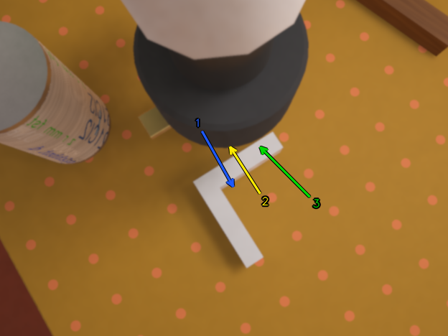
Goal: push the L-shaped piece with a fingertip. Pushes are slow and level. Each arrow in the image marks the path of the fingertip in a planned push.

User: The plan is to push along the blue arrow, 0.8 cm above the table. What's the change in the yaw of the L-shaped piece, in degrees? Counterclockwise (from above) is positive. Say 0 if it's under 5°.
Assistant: 0
